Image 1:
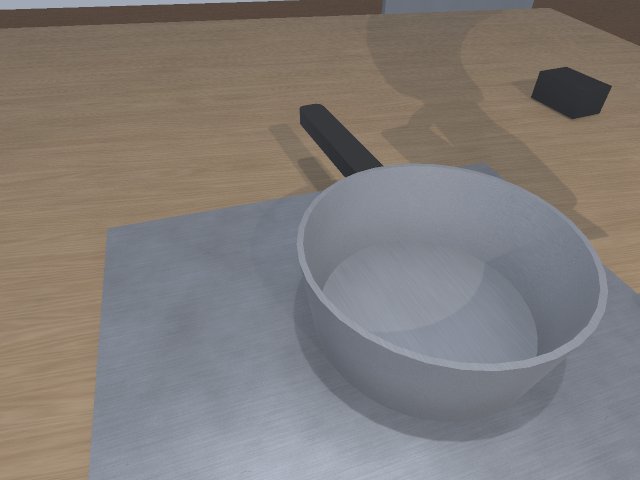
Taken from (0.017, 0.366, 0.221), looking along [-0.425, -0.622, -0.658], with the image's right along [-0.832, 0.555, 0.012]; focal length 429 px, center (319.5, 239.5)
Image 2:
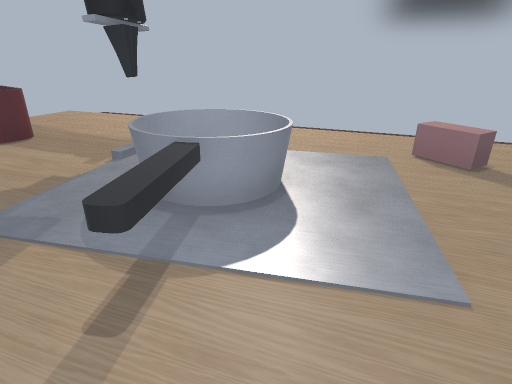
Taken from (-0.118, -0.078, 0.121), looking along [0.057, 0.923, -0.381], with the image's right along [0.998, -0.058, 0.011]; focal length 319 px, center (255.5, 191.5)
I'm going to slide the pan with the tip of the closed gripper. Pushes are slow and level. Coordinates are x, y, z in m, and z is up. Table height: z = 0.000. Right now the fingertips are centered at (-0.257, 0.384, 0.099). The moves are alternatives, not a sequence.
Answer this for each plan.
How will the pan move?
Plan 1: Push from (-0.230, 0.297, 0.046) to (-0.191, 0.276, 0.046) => It slides along with almost no turn.
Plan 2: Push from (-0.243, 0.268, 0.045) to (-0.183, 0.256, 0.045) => It slides along with almost no turn.
